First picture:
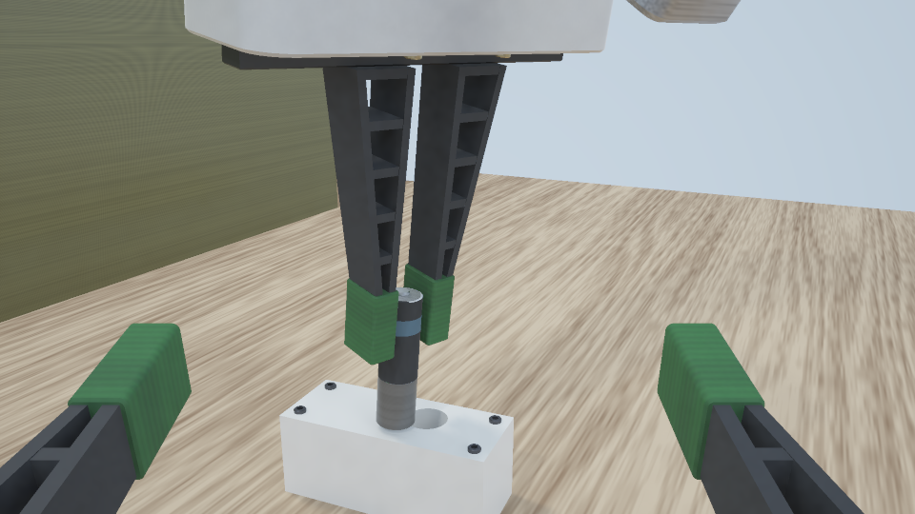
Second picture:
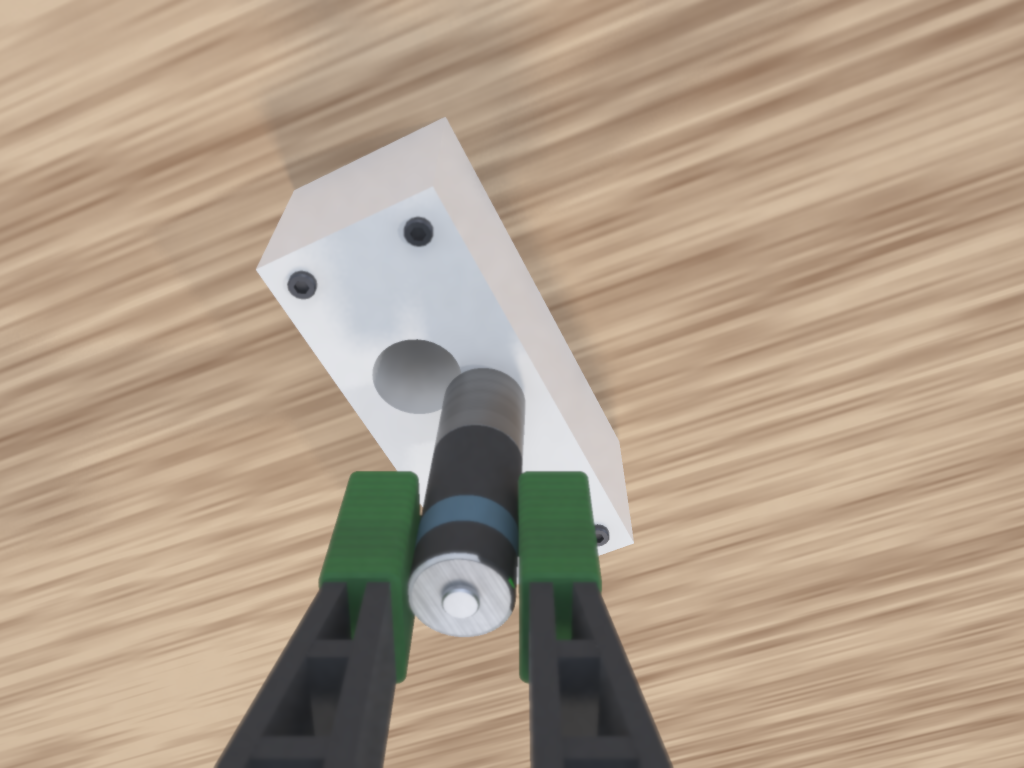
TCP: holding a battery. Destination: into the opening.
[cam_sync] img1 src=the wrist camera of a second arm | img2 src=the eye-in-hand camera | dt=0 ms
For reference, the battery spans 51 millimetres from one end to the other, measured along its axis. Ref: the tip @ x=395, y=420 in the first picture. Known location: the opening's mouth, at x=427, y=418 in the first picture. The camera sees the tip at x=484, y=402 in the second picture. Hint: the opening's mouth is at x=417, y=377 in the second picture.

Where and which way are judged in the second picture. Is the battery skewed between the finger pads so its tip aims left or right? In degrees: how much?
right, 2 degrees
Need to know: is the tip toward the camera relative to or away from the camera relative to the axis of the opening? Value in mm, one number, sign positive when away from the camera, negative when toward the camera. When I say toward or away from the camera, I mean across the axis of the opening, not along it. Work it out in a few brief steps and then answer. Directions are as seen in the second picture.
The second picture: tip at x=484, y=402, opening at x=417, y=377
The first picture: tip at x=395, y=420, opening at x=427, y=418
Let g be the gap along the axis, d the offset away from the second picture's camera, and s the offset to the right in the second picture
s ≈ 12.1 mm
In the second picture it looks 2.6 mm out along the axis: 0.55 g + 0.83 d - 0.05 s = 2.6
In the first picture it looks -0.5 mm out along the axis: 0.87 g + 0.41 d - 0.26 s = -0.5
Solving: g = 1.8 mm, d = 2.7 mm
Answer: 2.7
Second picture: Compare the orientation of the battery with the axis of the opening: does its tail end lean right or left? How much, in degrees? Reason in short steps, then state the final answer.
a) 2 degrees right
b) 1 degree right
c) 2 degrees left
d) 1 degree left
Tip at x=484, y=402
50 mm back along its center line: x=461, y=598
If it were straight, that would be at x=474, y=618
The difference has a component of 15.9 px left
At about 7.63 px/mm, that's 15.9 / 7.63 = 2.1 mm
Its tail end leans asin(2.1 / 50) = 2° that way, so its tip points right
Answer: c
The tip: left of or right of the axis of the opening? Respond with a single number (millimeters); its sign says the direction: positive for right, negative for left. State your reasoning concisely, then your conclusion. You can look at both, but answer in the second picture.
Tip at x=484, y=402, opening at x=417, y=377
Gap along the axis ≈ 1.8 mm
Pushed straight in, it lands at x=485, y=396
Its miss has a component of 69.5 px right
Scale that way ≈ 5.74 px/mm
Offset = 69.5 / 5.74 = 12.1 mm
Answer: 12.1
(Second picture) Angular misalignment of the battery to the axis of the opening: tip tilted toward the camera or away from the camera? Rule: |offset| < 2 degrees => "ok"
away
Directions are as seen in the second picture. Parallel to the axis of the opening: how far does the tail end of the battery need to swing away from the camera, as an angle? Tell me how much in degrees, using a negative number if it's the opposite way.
4
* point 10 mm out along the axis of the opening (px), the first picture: x=426, y=394
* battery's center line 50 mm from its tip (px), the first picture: x=402, y=293
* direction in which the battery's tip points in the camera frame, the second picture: [0.03, -0.49, 0.87]
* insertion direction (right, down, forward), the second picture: [0.00, -0.55, 0.84]
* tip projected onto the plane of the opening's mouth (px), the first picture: x=395, y=425
